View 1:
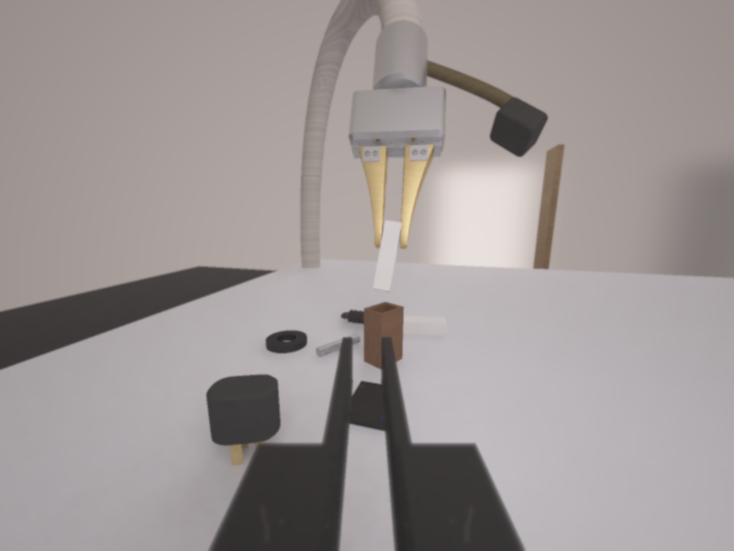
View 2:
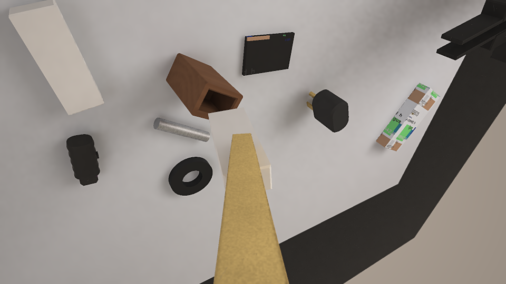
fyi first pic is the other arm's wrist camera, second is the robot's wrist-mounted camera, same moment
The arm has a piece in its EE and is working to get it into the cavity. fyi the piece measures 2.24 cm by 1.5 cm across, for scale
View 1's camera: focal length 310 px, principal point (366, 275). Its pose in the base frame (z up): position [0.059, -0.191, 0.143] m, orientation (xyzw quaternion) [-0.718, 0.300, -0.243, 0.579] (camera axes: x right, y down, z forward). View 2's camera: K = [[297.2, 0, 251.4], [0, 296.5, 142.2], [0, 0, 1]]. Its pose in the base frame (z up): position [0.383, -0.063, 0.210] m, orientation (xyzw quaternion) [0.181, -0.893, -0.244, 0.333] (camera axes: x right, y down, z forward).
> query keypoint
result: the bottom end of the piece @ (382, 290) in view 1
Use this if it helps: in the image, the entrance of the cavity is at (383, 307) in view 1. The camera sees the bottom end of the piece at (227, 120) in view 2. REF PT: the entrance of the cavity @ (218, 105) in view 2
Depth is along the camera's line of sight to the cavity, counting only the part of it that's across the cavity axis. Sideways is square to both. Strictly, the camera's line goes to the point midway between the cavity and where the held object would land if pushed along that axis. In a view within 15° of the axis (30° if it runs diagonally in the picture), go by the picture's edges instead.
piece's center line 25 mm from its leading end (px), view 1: (386, 264)
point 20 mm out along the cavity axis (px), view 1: (384, 286)
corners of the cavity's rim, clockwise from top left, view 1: (369, 308), (385, 303), (398, 306), (381, 312)
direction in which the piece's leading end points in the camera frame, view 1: [-0.18, 0.98, -0.06]
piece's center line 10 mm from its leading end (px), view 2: (229, 127)
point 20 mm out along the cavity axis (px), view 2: (231, 120)
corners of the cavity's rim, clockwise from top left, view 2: (209, 90), (236, 99), (226, 118), (198, 110)
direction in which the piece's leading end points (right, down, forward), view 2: [-0.23, -0.53, 0.82]
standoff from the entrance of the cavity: 15.8 mm
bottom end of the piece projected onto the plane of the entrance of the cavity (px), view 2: (216, 108)
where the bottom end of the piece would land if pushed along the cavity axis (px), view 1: (381, 307)
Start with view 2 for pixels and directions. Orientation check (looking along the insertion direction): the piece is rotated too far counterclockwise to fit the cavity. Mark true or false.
True
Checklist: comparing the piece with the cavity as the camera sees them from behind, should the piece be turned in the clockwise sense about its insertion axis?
Yes
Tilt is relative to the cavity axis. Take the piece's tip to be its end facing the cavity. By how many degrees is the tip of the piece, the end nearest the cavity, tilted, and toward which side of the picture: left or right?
11° to the right
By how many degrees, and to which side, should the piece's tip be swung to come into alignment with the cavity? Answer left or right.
11 degrees, left
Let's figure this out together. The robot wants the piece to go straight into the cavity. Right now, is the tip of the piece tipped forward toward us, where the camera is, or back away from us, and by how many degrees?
Back away from us, 15 degrees.
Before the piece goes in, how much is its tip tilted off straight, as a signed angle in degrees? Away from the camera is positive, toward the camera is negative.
+15°
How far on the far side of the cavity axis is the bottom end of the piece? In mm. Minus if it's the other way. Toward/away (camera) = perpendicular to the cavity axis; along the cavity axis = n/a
1.1
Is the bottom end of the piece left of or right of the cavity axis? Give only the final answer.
left
